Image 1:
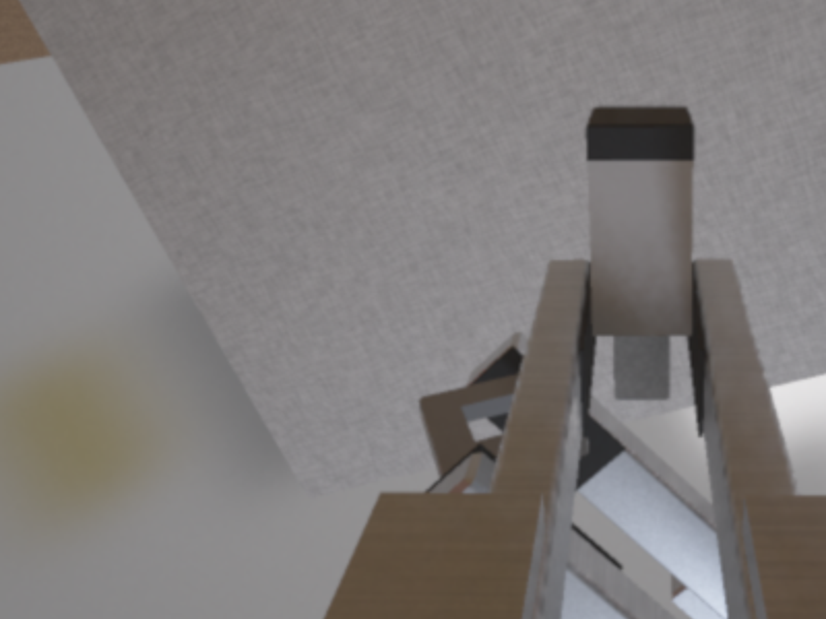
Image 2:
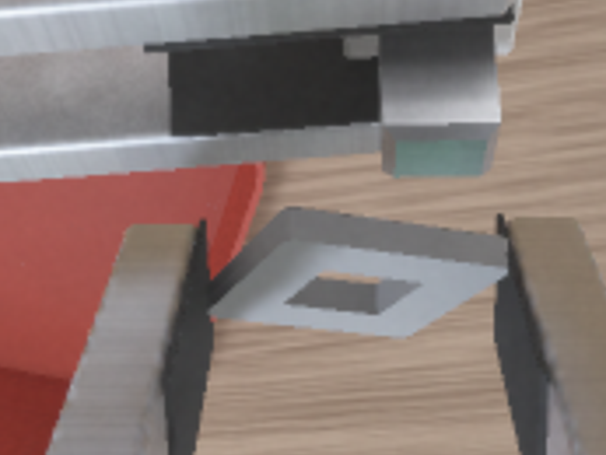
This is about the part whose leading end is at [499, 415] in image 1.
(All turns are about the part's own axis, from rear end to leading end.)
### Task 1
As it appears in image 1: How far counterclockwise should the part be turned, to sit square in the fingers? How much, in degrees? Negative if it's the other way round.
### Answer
-25
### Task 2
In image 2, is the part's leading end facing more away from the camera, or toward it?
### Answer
Away
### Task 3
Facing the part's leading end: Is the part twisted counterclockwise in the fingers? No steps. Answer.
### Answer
Yes
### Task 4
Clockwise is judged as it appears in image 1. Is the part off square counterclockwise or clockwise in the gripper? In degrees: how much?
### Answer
25° counterclockwise
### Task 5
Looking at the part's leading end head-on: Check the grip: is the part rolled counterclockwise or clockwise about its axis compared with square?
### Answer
Counterclockwise
